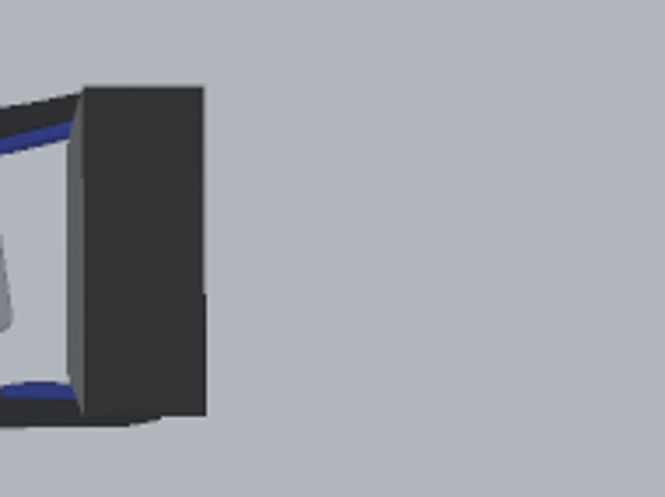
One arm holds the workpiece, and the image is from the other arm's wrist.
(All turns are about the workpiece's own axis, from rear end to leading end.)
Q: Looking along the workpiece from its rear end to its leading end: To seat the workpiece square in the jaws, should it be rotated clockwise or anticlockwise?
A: clockwise
